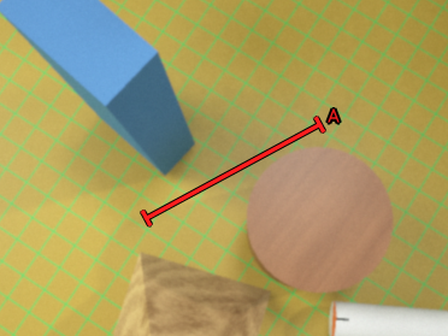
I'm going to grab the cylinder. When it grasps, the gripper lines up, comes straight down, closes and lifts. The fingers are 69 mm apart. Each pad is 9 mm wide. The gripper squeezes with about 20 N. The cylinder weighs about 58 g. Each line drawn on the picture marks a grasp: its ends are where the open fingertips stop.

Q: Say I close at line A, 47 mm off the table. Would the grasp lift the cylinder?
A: No
